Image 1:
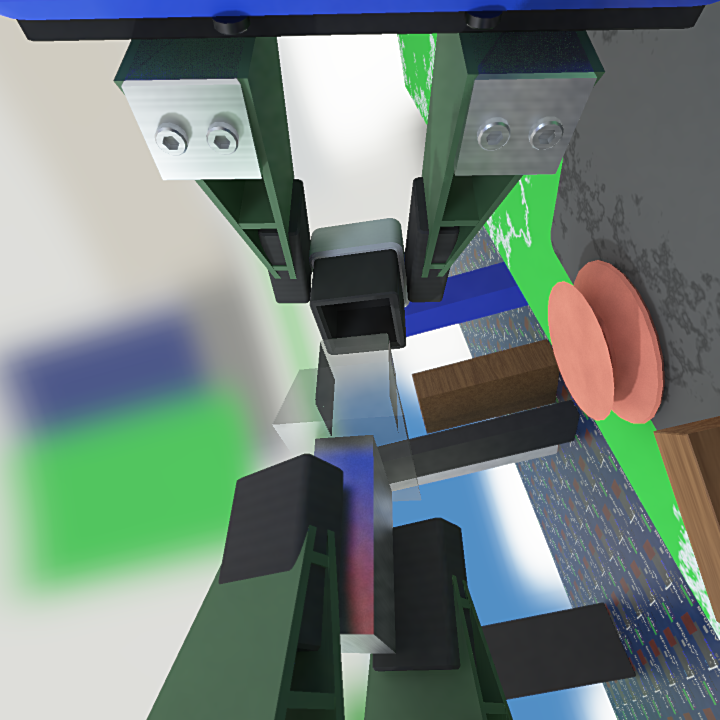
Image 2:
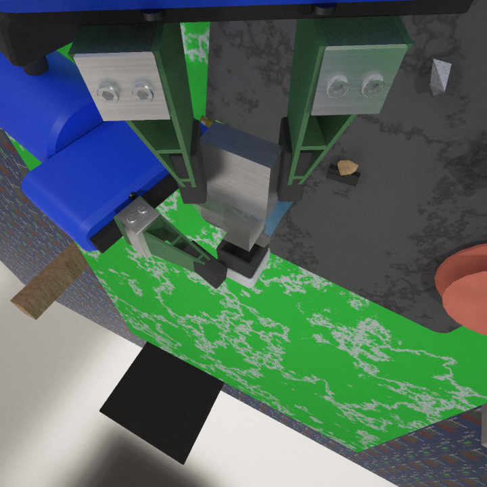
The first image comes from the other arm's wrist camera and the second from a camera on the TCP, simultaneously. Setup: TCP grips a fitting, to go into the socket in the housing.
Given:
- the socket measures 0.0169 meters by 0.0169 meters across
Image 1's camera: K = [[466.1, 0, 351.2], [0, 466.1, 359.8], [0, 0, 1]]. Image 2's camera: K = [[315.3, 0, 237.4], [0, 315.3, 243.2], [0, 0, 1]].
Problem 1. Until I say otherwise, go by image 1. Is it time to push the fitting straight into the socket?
Yes. It's lined up and straight, so push it straight in.

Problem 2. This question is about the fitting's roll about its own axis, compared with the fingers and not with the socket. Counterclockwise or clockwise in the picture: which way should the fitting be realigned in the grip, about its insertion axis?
counterclockwise

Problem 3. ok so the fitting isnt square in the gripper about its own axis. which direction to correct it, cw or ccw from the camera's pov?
ccw

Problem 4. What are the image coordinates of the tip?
x=359, y=355

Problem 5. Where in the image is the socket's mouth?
x=360, y=327

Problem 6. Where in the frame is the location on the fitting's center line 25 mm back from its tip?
x=357, y=450

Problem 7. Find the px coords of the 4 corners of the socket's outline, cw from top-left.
x=320, y=308, x=389, y=300, x=397, y=344, x=335, y=350

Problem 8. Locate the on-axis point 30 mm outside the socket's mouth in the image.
x=358, y=432

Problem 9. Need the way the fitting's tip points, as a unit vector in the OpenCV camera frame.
[0.03, -0.80, 0.60]

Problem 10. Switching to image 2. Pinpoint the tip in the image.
x=242, y=233

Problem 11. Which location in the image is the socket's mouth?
x=243, y=242

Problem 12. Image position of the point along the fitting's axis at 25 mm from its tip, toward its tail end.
x=242, y=204

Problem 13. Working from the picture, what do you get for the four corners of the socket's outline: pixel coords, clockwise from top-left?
x=237, y=224, x=264, y=237, x=249, y=262, x=221, y=248

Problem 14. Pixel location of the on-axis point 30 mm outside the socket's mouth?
x=242, y=210

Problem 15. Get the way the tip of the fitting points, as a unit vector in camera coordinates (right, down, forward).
[0.02, 0.49, 0.87]

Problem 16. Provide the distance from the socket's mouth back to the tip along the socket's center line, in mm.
9.3

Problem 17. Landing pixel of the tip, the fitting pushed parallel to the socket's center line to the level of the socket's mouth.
x=243, y=242

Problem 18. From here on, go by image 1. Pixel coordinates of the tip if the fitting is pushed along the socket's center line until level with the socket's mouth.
x=360, y=327
